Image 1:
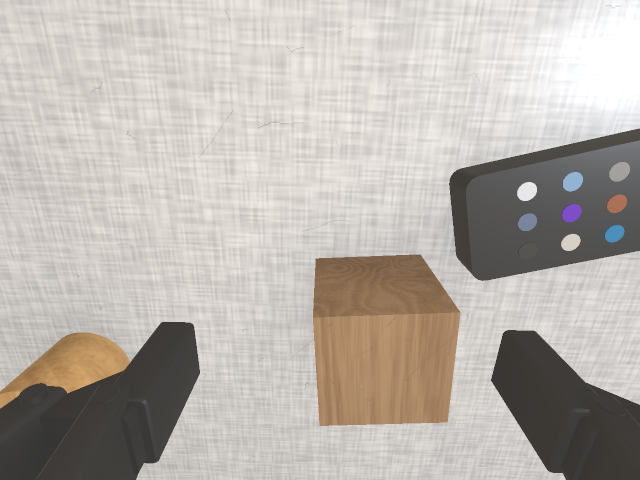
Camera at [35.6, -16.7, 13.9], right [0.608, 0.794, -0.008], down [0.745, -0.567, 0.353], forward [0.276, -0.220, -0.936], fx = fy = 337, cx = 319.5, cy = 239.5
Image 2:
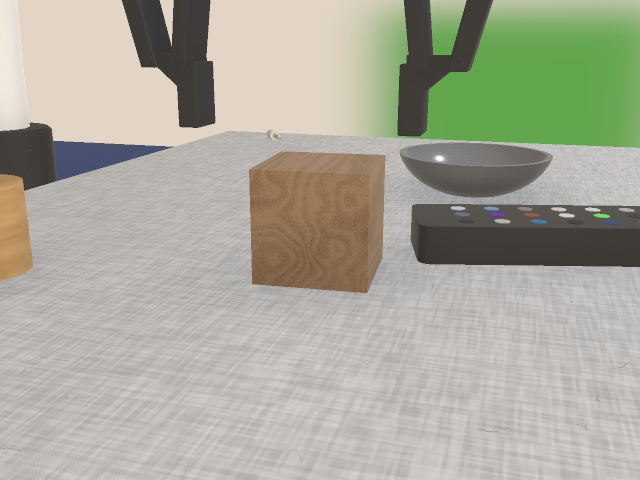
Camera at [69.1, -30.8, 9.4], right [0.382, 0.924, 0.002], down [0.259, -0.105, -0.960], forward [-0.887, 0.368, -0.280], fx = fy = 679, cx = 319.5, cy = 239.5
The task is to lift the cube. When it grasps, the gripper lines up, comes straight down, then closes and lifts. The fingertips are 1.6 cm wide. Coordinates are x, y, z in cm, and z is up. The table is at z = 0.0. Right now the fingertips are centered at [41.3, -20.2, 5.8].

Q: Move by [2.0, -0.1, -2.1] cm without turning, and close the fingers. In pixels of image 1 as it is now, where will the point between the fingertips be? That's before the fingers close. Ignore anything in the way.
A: [374, 352]

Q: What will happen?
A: It's held firmly, and lifts cleanly.
